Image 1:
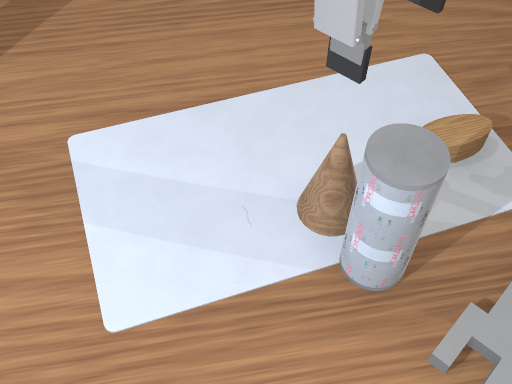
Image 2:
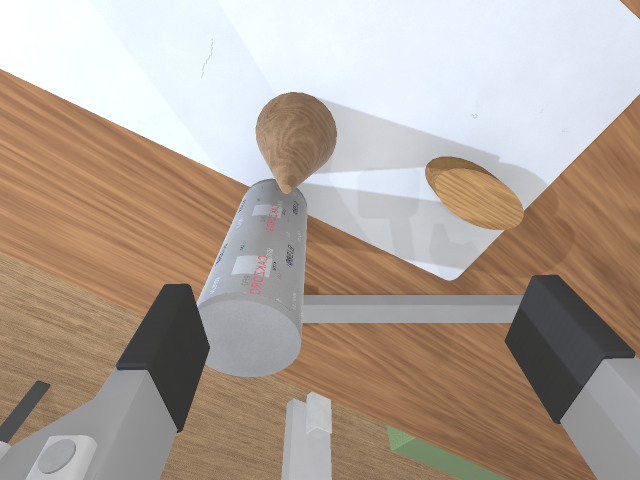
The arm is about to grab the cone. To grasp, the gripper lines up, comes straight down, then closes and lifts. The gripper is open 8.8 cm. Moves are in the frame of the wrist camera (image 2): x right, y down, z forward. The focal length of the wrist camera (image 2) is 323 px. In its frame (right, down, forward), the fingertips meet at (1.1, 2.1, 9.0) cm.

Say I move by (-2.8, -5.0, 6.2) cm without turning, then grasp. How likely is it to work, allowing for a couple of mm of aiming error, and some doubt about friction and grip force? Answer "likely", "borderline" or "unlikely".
borderline
